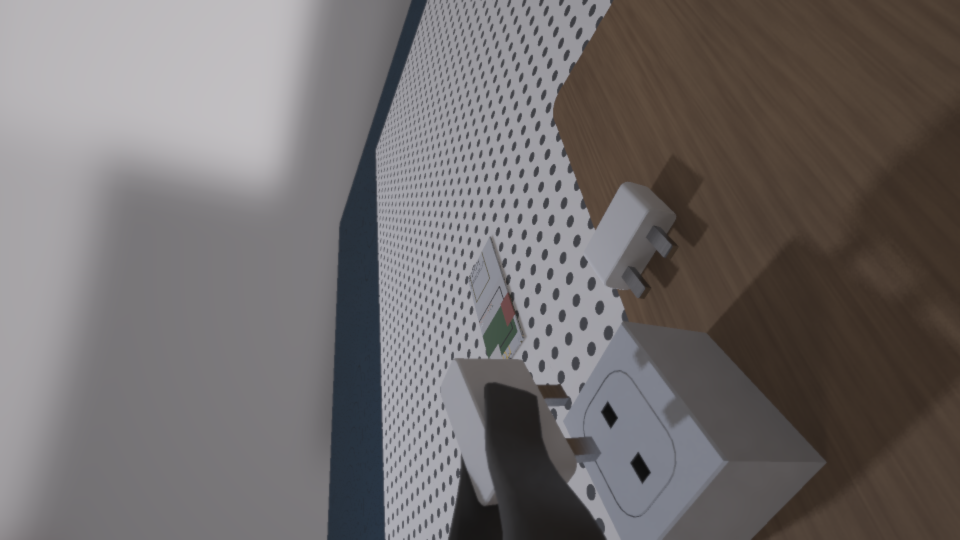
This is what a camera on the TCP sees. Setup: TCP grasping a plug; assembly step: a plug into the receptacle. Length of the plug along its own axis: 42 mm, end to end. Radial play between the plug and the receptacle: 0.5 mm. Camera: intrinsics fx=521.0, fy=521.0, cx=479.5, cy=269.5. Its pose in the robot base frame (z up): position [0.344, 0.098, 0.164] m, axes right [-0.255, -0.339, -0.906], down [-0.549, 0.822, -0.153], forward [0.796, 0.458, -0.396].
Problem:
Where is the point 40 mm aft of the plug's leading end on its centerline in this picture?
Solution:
(471, 425)

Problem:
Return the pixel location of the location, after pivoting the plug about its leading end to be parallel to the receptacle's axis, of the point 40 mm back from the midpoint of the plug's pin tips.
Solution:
(467, 415)

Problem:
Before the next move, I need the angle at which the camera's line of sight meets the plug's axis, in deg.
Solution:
51°

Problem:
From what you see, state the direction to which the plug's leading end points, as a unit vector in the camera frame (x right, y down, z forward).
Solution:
[0.88, 0.10, 0.47]

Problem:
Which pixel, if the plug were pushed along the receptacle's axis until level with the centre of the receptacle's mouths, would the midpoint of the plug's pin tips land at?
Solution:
(619, 422)

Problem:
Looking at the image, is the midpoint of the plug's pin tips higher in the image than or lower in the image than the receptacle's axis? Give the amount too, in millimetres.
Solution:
higher, 5.6 mm

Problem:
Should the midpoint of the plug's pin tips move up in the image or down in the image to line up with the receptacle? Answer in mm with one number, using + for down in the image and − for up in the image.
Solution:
5.6

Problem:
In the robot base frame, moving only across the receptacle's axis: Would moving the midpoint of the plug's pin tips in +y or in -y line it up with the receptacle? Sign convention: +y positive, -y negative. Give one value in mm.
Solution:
2.4

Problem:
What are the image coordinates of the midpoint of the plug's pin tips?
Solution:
(578, 420)

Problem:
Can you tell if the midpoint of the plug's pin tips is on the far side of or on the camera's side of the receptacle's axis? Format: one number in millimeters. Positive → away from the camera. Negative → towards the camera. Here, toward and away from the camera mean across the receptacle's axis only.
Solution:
1.8

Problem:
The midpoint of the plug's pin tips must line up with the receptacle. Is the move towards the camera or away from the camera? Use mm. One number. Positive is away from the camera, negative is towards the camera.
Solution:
-1.8

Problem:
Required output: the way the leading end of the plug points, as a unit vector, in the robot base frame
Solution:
[0.10, 0.00, -1.00]

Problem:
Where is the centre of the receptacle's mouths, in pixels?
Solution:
(624, 439)

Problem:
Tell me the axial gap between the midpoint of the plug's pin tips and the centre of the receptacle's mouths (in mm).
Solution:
17.1 mm

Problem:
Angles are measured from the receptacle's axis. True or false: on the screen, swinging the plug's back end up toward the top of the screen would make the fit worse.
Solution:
False

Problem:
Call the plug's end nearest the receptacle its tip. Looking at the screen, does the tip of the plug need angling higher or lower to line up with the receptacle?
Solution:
Lower

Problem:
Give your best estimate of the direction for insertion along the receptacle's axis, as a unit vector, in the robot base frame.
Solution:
[0.00, 0.00, -1.00]

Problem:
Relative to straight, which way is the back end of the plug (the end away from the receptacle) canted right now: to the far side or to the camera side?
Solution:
Camera side

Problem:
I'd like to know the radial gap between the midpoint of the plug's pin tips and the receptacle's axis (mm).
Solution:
5.9 mm
